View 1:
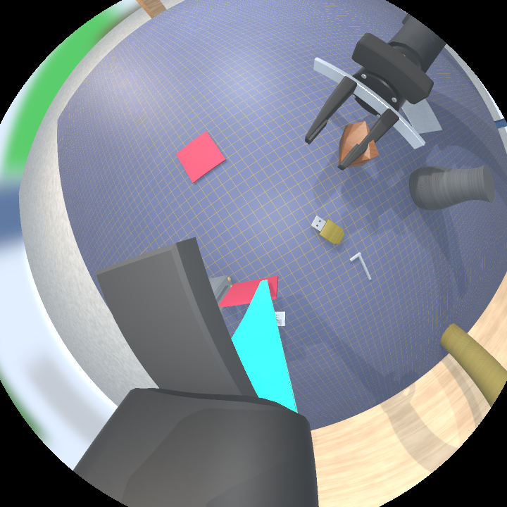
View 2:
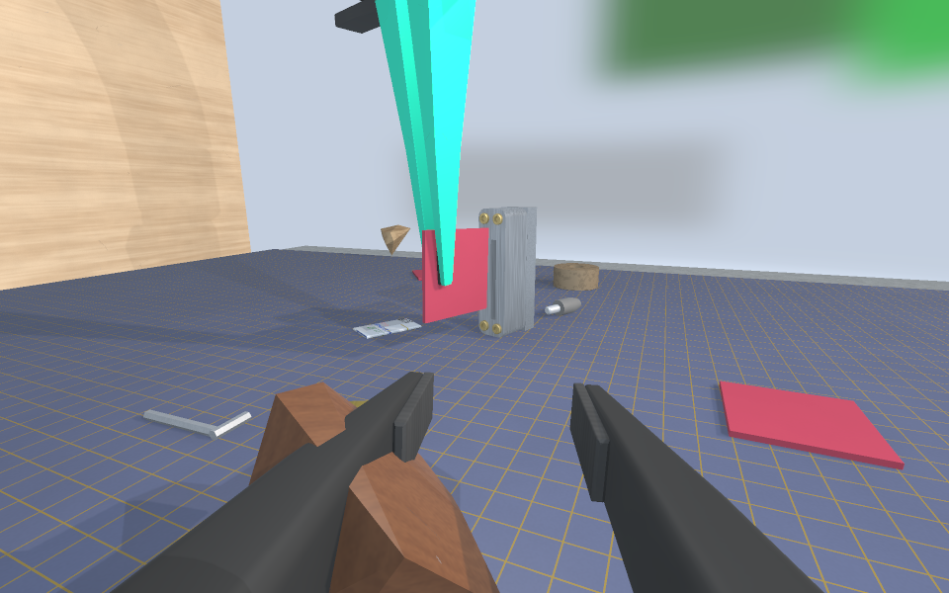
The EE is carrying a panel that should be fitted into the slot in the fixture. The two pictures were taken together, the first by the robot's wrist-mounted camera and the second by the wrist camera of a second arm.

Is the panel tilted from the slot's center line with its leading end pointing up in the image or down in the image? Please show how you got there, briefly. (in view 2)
Leading end at (486, 268)
30 mm back along its center line: (448, 274)
If it were straight, that would be at (448, 276)
The difference has a component of 2.4 px up in the image
At about 1.98 px/mm, that's 2.4 / 1.98 = 1.2 mm
Its rear end leans asin(1.2 / 30) = 2° that way, so its leading end points down in the image
So: Down
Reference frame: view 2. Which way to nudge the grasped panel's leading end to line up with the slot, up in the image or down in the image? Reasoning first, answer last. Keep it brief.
Leading end at (486, 268), slot at (493, 280)
Gap along the axis ≈ 6.7 mm
Pushed straight in, it lands at (493, 267)
Its miss has a component of 12.9 px up in the image
Scale that way ≈ 1.76 px/mm
Offset = 12.9 / 1.76 = 7.3 mm
So: Down
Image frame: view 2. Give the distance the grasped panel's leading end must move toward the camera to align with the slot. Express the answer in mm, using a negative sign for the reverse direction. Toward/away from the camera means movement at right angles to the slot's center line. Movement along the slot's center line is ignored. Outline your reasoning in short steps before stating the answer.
View 2: leading end at (486, 268), slot at (493, 280)
View 1: leading end at (227, 294), slot at (222, 292)
Let g be the gap along the axis, d the offset away from view 2's camera, and s the offset downward in view 2
s ≈ -7.3 mm
In view 2 it looks 2.3 mm out along the axis: 0.65 g + 0.76 d + 0.02 s = 2.3
In view 1 it looks 3.5 mm out along the axis: 0.93 g + 0.23 d + 0.3 s = 3.5
Solving: g = 6.8 mm, d = -2.6 mm
So: -2.6
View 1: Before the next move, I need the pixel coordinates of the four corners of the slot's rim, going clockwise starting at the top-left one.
(228, 282), (229, 285), (215, 305), (214, 301)
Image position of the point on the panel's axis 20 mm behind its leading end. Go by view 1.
(247, 291)
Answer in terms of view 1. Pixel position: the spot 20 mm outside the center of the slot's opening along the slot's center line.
(242, 288)
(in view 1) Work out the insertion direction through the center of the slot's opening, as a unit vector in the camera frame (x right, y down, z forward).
[-0.96, 0.23, 0.17]
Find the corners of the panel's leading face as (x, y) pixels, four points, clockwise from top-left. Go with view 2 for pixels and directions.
(485, 227), (489, 228), (486, 308), (483, 307)
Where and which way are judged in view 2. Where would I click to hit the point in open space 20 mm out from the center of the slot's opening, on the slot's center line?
(470, 286)
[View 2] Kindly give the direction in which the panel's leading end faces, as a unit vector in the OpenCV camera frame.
[0.66, -0.14, 0.74]
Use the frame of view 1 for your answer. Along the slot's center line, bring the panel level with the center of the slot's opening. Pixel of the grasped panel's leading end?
(220, 295)
